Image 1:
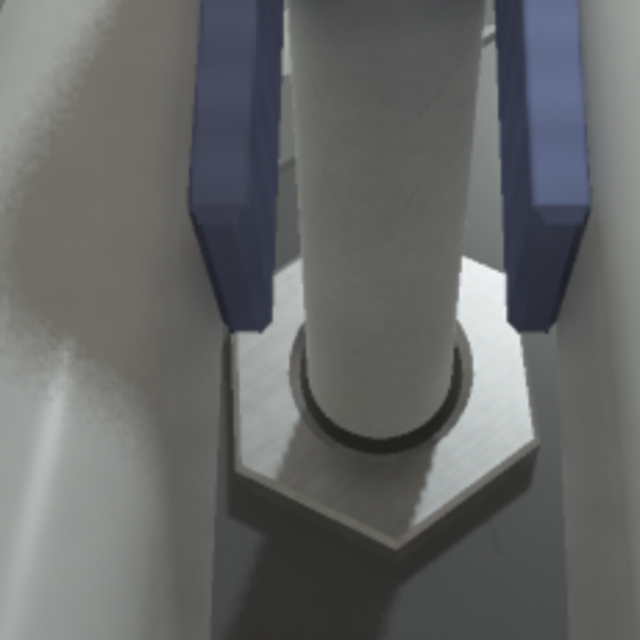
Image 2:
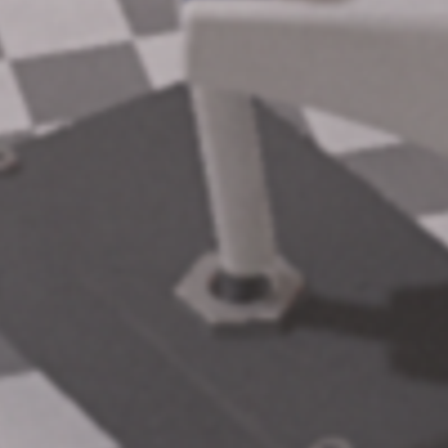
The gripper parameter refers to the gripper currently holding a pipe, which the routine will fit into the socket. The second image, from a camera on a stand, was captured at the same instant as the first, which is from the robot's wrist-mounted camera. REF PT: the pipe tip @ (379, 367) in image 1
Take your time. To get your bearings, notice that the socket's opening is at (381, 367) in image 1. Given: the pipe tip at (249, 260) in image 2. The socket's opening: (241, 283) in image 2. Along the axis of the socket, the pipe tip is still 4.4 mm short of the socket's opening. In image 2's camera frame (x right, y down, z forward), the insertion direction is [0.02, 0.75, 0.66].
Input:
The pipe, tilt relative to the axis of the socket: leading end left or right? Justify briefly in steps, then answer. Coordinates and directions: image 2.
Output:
Leading end at (249, 260)
20 mm back along its center line: (231, 152)
If it were straight, that would be at (244, 152)
The difference has a component of 13.3 px left
At about 6.53 px/mm, that's 13.3 / 6.53 = 2.0 mm
Its rear end leans asin(2.0 / 20) = 6° that way, so its leading end points right
So: right
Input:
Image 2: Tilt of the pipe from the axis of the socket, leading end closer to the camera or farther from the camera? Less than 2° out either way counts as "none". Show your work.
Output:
If it were straight, the pipe would be seen about 55° from end-on
It's seen about 56° from end-on
Its rear end leans 56 - 55 = 1° farther from the camera, so its leading end points closer to the camera
So: none
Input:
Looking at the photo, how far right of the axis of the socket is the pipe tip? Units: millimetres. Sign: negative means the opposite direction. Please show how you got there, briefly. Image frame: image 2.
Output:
Leading end at (249, 260), socket at (241, 283)
Gap along the axis ≈ 4.4 mm
Pushed straight in, it lands at (251, 283)
Its miss has a component of 9.6 px right
Scale that way ≈ 6.33 px/mm
Offset = 9.6 / 6.33 = 1.5 mm
So: 1.5
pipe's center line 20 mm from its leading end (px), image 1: (383, 187)
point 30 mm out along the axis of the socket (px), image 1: (378, 144)
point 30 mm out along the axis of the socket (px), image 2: (233, 121)
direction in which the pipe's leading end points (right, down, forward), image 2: [0.12, 0.75, 0.65]
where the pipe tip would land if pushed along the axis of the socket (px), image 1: (380, 392)
